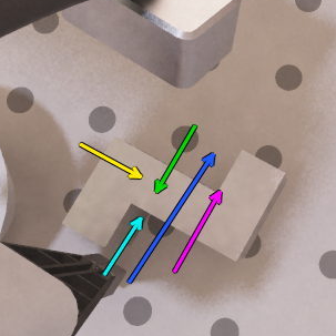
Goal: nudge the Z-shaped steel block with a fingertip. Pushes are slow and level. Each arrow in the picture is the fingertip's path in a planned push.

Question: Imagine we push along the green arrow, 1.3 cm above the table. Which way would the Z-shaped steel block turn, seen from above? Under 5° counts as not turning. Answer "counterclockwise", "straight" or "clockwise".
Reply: counterclockwise
